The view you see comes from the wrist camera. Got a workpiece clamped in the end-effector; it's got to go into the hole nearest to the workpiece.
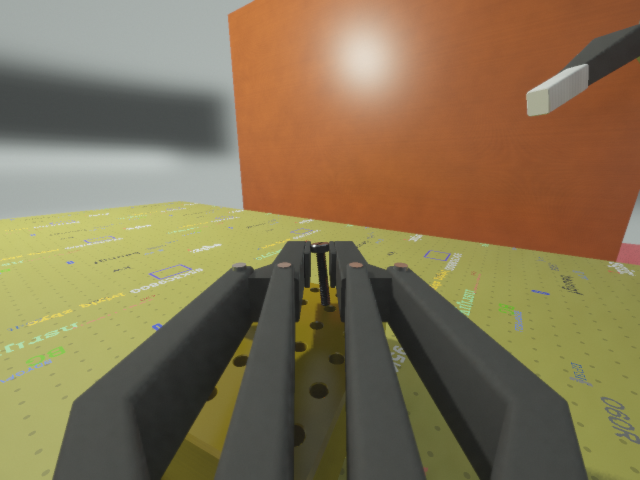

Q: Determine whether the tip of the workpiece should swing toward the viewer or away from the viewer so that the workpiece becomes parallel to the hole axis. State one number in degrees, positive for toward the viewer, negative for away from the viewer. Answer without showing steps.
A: -6

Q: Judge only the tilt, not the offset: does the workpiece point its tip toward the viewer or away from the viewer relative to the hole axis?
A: toward

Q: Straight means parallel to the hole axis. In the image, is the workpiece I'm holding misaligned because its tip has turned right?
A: Yes

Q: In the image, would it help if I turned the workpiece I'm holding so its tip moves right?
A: No

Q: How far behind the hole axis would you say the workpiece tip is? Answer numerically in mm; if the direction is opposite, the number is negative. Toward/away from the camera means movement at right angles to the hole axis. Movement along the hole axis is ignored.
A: 3

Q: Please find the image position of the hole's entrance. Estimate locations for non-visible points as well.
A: (330, 308)

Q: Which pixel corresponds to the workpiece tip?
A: (325, 304)

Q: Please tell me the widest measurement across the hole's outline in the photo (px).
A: 12

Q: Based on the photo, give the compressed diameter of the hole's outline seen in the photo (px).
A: 6

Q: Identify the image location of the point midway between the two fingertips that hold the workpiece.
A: (320, 256)

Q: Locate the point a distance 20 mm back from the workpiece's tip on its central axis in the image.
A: (321, 265)

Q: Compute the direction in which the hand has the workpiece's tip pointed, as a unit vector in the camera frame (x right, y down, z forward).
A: [0.10, 0.98, 0.16]

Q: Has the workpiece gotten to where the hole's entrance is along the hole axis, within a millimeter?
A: yes

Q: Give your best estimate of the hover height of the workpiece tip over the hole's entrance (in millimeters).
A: 0

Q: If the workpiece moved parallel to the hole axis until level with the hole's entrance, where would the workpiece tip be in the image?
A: (325, 304)

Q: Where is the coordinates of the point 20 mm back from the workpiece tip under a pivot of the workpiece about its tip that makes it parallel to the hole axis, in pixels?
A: (326, 266)

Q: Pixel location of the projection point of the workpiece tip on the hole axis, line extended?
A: (330, 307)
